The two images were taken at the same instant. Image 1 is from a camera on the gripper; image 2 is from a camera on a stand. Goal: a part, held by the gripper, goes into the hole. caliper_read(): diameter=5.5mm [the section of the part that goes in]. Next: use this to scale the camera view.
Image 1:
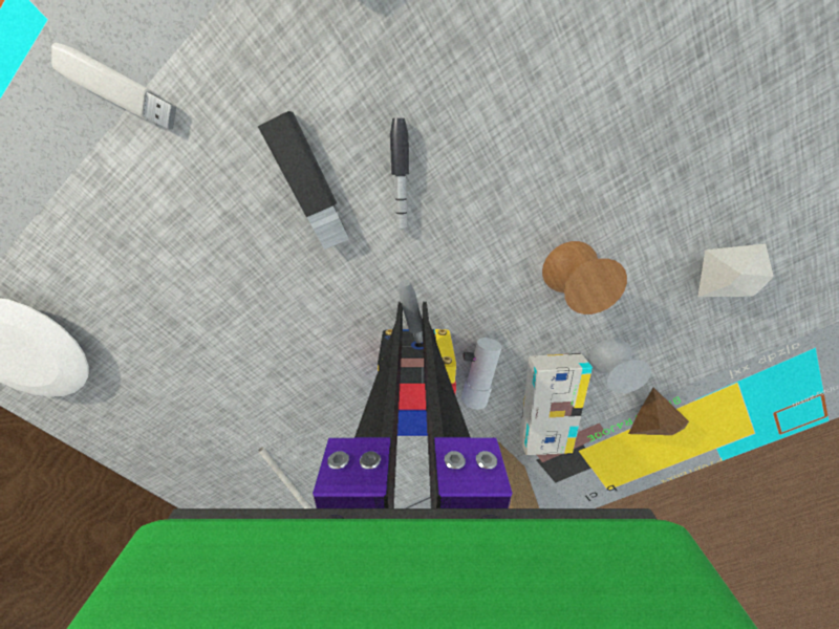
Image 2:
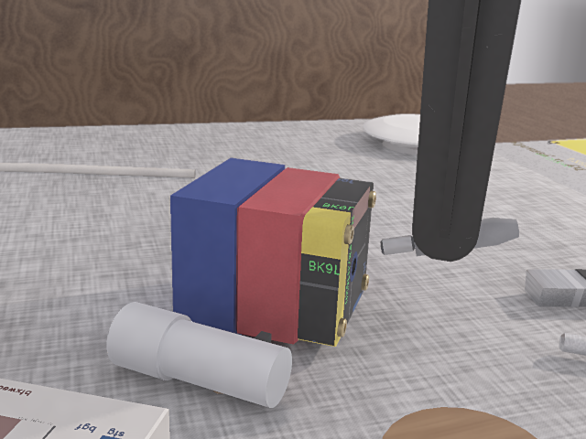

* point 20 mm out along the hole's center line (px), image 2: (412, 276)
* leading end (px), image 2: (381, 247)

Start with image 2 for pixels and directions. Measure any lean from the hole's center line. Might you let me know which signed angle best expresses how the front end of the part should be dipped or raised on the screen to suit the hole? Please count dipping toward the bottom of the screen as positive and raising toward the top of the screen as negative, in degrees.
-17.1°

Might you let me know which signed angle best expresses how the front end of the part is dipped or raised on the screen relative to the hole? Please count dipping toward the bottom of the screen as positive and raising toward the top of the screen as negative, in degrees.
+17.1°
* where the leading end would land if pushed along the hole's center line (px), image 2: (355, 243)
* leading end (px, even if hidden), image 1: (419, 340)
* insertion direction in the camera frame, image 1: [0.00, 0.88, 0.47]
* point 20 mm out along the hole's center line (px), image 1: (419, 317)

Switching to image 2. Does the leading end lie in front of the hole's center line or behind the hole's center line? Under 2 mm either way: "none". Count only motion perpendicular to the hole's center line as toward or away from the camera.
in front

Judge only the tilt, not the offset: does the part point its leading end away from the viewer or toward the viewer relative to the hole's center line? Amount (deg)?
5.0° toward
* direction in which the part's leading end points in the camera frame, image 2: [-0.98, 0.15, 0.15]
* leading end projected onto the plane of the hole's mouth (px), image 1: (419, 352)
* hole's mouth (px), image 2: (353, 266)
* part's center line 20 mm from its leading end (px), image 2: (441, 238)
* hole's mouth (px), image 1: (419, 344)
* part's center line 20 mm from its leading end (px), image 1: (413, 317)

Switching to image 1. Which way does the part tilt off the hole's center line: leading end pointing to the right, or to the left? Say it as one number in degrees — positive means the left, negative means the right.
-10.9

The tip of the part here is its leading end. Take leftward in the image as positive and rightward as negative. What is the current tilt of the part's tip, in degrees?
-10.9°

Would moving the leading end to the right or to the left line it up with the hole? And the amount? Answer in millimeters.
0.3 mm left
